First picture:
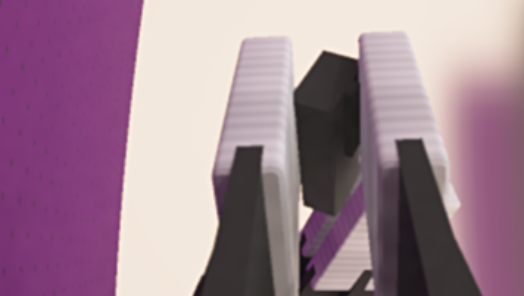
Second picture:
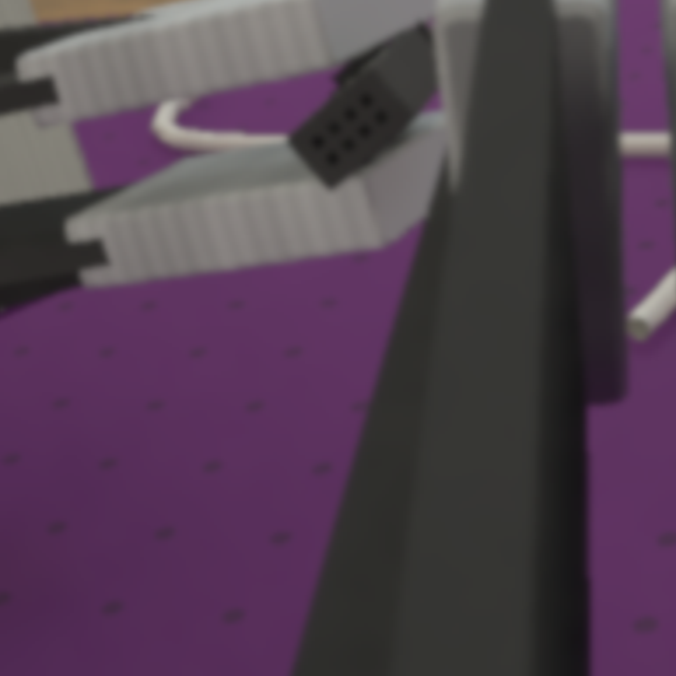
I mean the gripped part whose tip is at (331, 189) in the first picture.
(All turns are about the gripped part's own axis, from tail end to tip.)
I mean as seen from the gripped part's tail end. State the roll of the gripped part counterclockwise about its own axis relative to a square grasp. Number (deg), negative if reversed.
-26
